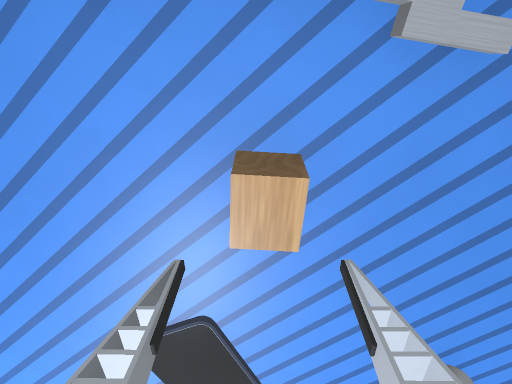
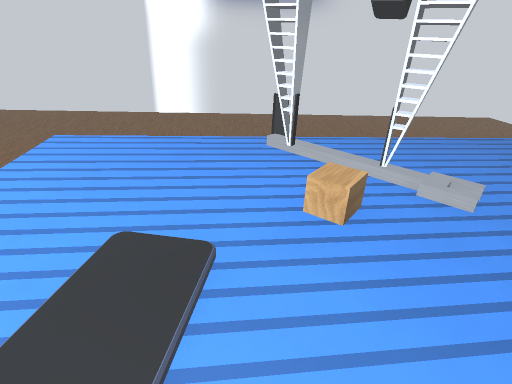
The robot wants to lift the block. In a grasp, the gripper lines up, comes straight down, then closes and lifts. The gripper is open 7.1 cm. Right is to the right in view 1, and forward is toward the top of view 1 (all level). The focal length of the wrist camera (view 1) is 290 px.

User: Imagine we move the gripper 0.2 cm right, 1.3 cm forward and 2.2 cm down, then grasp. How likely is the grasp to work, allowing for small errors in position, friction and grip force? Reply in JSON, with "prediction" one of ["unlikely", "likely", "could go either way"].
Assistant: {"prediction": "could go either way"}

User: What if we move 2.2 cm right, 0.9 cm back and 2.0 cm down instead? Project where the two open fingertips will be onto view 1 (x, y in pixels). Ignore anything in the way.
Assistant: (237, 253) and (371, 253)

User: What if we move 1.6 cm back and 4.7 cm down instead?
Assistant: (205, 233) and (318, 233)
